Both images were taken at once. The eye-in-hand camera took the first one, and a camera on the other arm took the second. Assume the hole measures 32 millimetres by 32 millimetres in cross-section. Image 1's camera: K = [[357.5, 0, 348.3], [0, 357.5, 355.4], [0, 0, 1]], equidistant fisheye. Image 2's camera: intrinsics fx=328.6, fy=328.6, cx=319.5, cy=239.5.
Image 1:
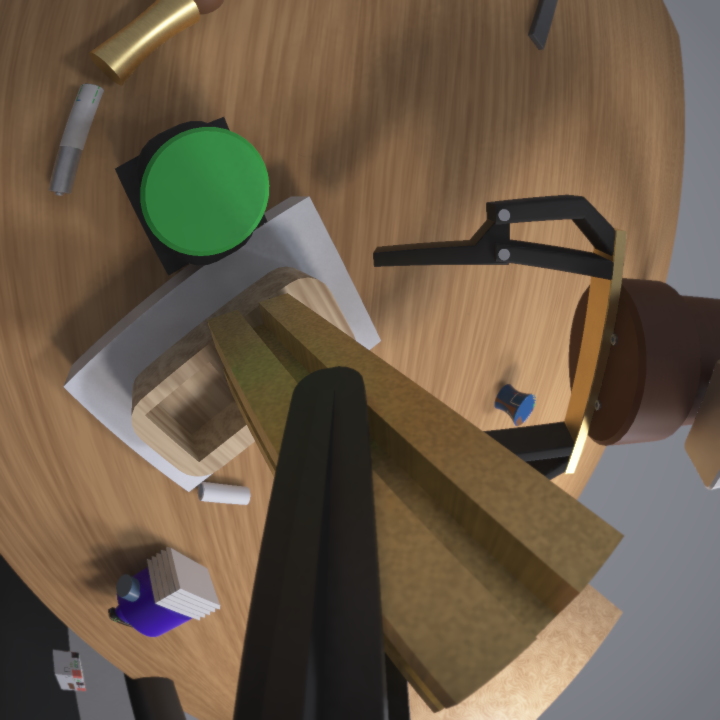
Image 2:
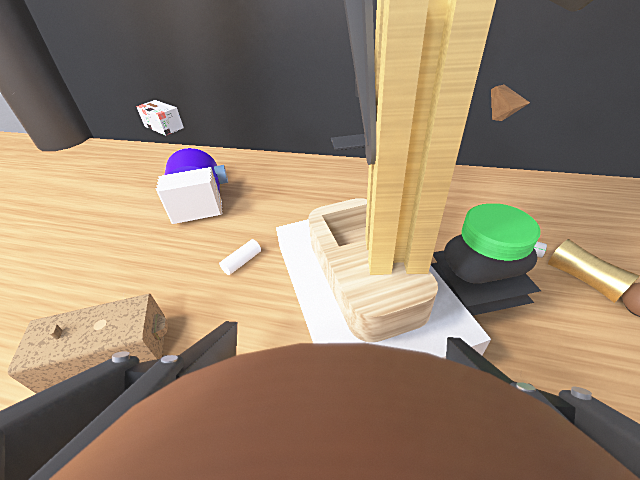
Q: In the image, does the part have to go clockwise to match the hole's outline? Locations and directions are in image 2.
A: No.

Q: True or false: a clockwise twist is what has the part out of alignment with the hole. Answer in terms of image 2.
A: True

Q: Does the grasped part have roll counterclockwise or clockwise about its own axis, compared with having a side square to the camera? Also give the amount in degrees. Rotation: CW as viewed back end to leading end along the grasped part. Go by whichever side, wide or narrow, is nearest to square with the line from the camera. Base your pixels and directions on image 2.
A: 14° counterclockwise

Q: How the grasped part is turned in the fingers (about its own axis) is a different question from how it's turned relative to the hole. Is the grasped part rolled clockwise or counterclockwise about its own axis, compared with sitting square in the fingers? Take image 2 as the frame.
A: clockwise

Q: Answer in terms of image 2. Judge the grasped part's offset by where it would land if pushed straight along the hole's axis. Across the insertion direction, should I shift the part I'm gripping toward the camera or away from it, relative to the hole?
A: I should shift it away from the camera.

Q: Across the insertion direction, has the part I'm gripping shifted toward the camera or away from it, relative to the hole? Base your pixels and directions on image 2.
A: It has shifted toward the camera.
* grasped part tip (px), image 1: [257, 343]
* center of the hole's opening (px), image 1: [202, 416]
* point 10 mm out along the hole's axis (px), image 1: [207, 430]
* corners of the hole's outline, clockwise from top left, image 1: [144, 415], [209, 361], [257, 416], [199, 462]
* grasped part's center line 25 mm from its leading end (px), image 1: [281, 373]
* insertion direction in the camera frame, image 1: [-0.49, -0.39, 0.78]
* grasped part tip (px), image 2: [394, 254]
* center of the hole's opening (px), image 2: [353, 223]
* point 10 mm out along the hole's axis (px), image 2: [354, 211]
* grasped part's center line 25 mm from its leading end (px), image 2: [399, 218]
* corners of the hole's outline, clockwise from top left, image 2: [321, 215], [366, 204], [389, 233], [339, 246]
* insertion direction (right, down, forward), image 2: [0.05, 0.74, 0.67]
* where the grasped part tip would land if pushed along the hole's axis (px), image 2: [394, 255]
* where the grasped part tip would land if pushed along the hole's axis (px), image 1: [257, 342]
